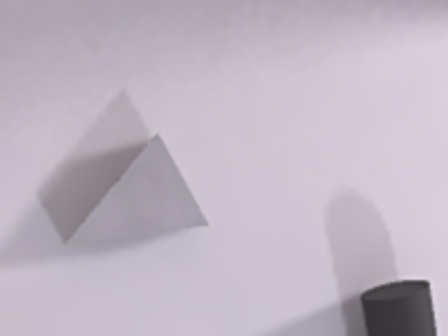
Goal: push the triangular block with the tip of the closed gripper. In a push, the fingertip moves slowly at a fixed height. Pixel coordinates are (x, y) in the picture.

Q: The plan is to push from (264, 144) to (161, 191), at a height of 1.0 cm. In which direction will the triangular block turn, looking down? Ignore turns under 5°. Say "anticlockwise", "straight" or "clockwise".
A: straight
